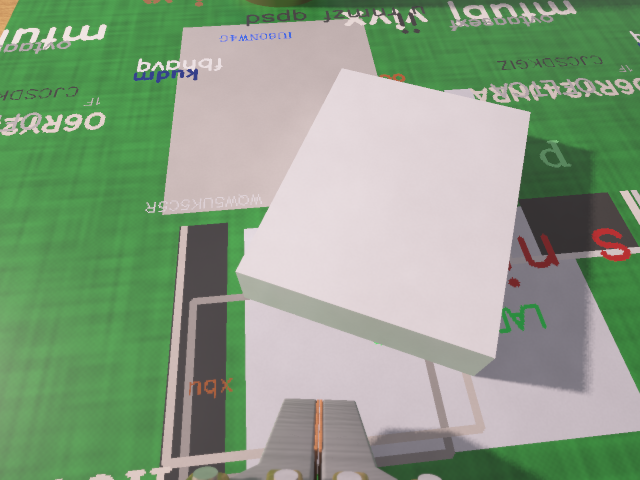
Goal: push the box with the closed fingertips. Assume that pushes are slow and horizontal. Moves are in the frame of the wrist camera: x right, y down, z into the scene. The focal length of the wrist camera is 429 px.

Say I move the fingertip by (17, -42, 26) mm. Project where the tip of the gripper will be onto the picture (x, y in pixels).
(367, 279)

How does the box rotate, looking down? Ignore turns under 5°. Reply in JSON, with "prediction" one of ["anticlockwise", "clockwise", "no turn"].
{"prediction": "no turn"}

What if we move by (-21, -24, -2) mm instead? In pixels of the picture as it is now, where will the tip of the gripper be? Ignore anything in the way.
(248, 350)

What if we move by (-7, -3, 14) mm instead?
(299, 401)
